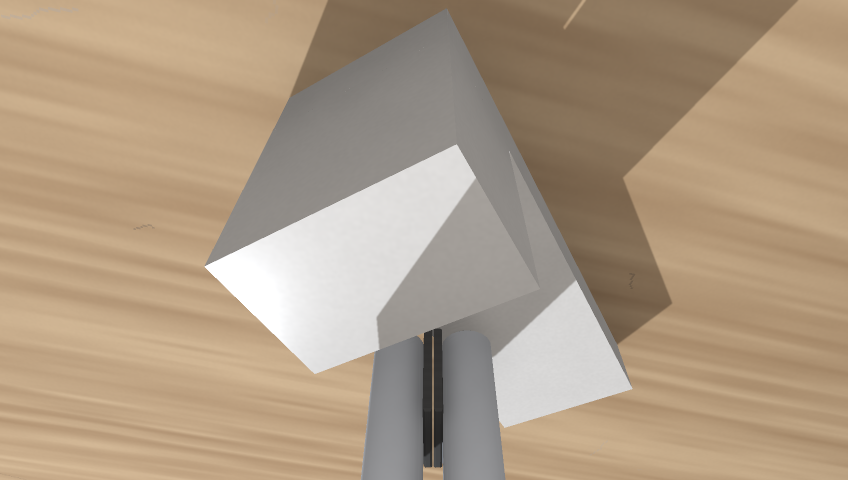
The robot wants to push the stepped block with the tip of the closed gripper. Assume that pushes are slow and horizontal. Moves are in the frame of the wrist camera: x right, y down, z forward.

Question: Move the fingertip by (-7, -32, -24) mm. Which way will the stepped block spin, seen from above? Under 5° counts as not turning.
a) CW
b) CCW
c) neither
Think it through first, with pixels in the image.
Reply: The push goes from (432, 358) to (391, 189).
In the image, it goes mostly up.
The center of mass is at (454, 242). Projected to the push's height, it's at (454, 247).
The push's line passes left of the center of mass.
Pushing up, left of the center of mass, turns it clockwise.
Answer: a

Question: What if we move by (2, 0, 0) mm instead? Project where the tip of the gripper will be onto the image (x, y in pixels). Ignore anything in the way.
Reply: (444, 358)
